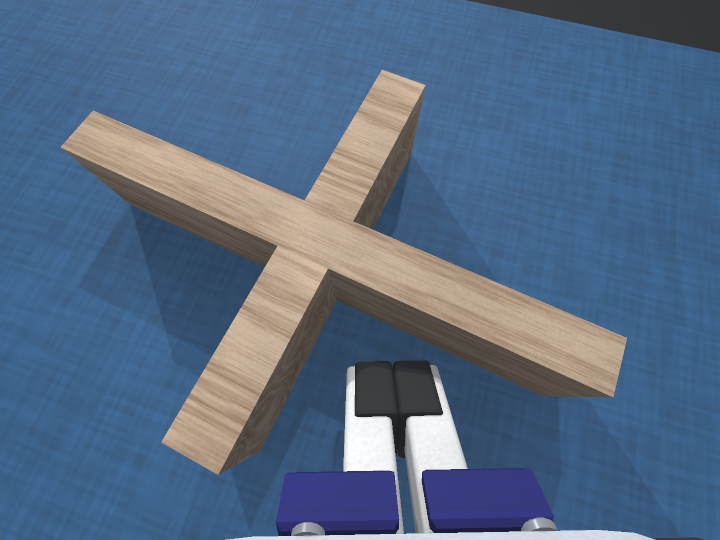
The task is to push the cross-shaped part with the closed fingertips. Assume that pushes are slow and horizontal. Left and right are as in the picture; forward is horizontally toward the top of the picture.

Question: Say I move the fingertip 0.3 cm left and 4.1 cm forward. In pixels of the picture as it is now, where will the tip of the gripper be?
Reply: (379, 251)

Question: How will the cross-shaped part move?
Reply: It slides, and turns counterclockwise by about 15° (seen from above).

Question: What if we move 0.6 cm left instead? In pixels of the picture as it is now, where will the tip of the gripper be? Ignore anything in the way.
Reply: (372, 382)

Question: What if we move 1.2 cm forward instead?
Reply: (390, 342)

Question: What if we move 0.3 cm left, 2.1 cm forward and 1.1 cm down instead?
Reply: (379, 317)

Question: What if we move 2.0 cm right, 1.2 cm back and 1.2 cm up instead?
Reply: (477, 429)
